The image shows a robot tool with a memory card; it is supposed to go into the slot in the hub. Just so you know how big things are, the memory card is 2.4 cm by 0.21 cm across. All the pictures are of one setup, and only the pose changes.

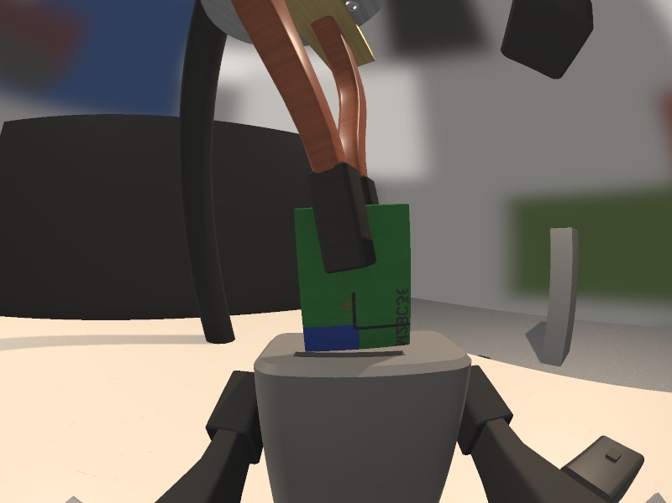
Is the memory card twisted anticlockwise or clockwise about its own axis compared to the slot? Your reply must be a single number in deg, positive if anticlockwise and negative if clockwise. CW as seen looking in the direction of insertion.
1

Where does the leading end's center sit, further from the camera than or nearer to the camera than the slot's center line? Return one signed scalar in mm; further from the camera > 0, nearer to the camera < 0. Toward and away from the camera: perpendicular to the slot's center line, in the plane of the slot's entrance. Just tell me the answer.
1.5
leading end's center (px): (357, 347)

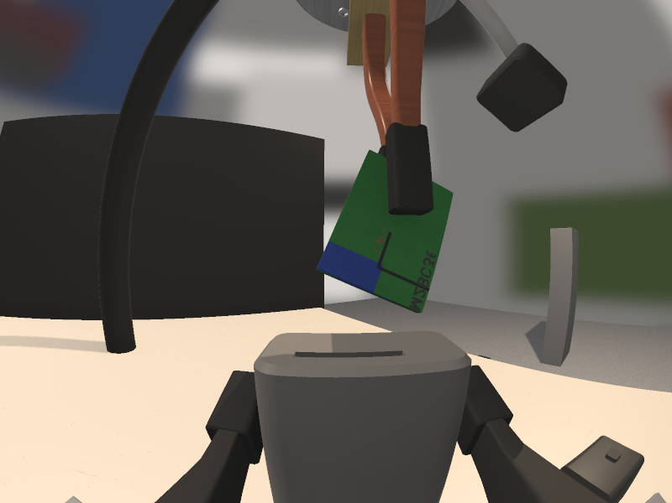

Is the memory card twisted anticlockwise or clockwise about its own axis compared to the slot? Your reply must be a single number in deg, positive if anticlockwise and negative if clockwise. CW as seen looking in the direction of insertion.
8

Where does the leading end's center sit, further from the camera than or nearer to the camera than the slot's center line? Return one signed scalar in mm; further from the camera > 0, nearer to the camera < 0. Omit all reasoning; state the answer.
-3.5
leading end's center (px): (370, 292)
